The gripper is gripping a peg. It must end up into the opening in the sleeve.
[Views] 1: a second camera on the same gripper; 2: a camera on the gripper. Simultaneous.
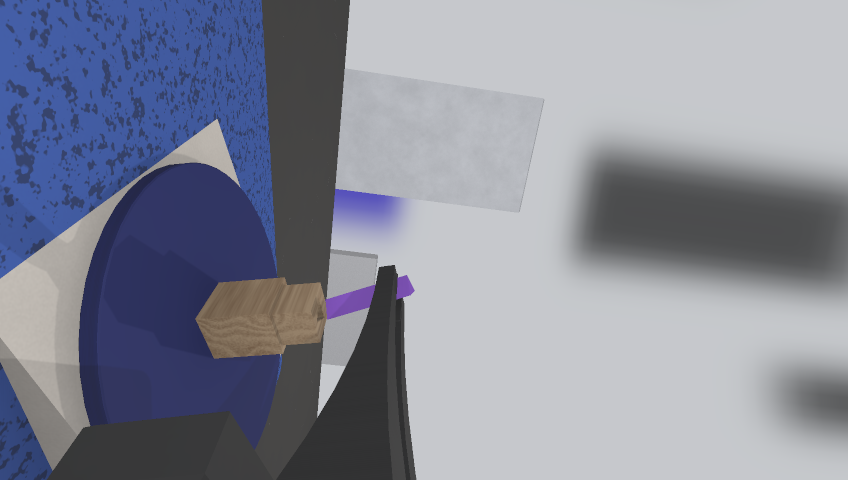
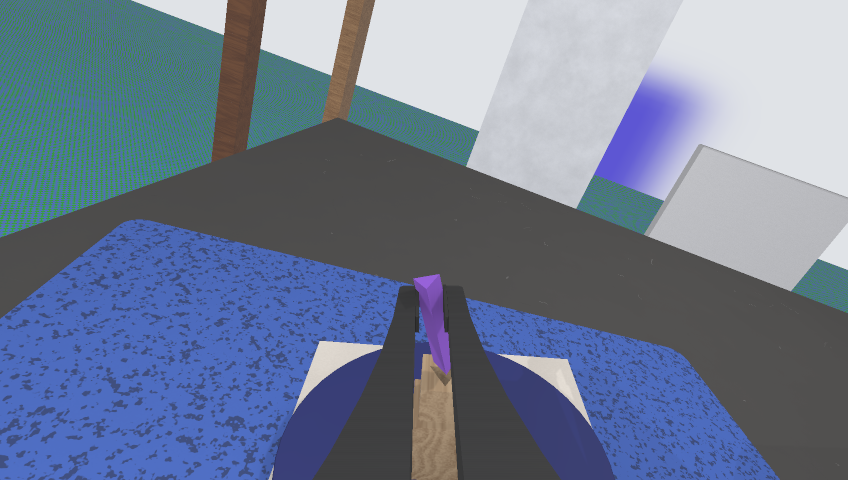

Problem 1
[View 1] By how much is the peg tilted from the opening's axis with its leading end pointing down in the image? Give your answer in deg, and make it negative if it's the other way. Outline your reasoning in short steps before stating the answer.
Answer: Leading end at (329, 311)
30 mm back along its center line: (409, 287)
If it were straight, that would be at (415, 304)
The difference has a component of 17.6 px up in the image
At about 2.97 px/mm, that's 17.6 / 2.97 = 5.9 mm
Its tail end leans asin(5.9 / 30) = 11° that way, so its leading end points down in the image
So: 11
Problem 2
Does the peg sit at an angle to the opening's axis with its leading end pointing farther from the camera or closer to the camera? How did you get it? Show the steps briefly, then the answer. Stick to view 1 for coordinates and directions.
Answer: If it were straight, the peg would be seen about 75° from end-on
It's seen about 65° from end-on
Its tail end leans 75 - 65 = 10° closer to the camera, so its leading end points farther from the camera
So: farther
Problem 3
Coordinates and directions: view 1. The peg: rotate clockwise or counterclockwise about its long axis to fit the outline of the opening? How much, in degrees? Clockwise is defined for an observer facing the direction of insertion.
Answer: 2° clockwise
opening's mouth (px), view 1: (320, 311)
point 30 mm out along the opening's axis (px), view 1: (405, 305)
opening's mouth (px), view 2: (444, 372)
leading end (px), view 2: (445, 364)
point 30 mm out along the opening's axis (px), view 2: (454, 290)
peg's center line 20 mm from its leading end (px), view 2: (433, 311)
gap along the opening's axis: 3.2 mm
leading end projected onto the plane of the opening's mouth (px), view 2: (444, 372)
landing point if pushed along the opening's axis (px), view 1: (320, 311)
